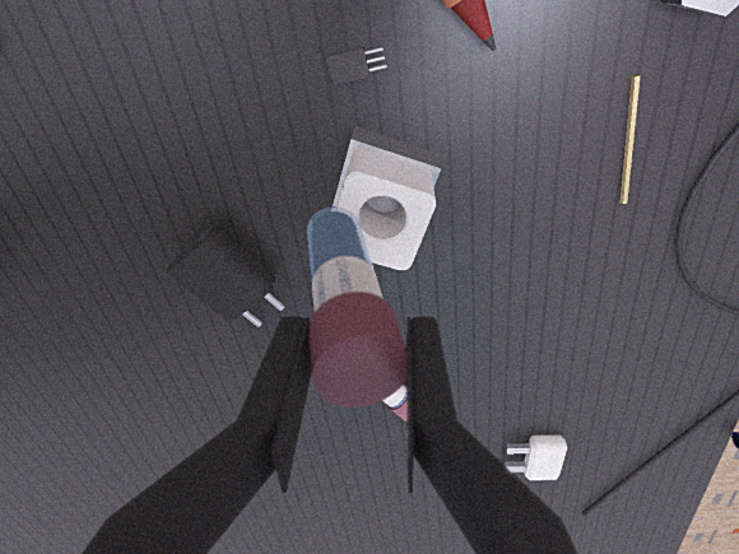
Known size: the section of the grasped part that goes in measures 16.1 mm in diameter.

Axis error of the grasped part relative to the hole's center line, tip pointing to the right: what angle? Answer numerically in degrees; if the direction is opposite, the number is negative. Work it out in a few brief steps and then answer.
Tip at (333, 229)
50 mm back along its center line: (354, 333)
If it were straight, that would be at (305, 338)
The difference has a component of 48.2 px to the right
At about 4.68 px/mm, that's 48.2 / 4.68 = 10.3 mm
Its back end leans asin(10.3 / 50) = 12° that way, so its tip points to the left
=> -12
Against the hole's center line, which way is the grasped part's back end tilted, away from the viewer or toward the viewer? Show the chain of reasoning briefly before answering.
If it were straight, the grasped part would be seen about 29° from end-on
It's seen about 27° from end-on
Its back end leans 29 - 27 = 2° toward the viewer, so its tip points away from the viewer
=> toward
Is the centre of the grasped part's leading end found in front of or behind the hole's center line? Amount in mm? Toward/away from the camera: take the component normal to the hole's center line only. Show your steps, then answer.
Tip at (333, 229), hole at (382, 219)
Gap along the axis ≈ 45.4 mm
Pushed straight in, it lands at (348, 174)
Its miss has a component of 38.0 px toward the viewer
Scale that way ≈ 2.31 px/mm
Offset = 38.0 / 2.31 = 16.5 mm
=> in front, 16.5 mm
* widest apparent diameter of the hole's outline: 48 px
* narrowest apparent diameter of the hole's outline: 43 px
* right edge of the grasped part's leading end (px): (357, 231)
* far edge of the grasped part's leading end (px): (331, 249)
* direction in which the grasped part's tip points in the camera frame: [-0.21, -0.53, 0.82]
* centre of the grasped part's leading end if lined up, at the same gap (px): (377, 281)
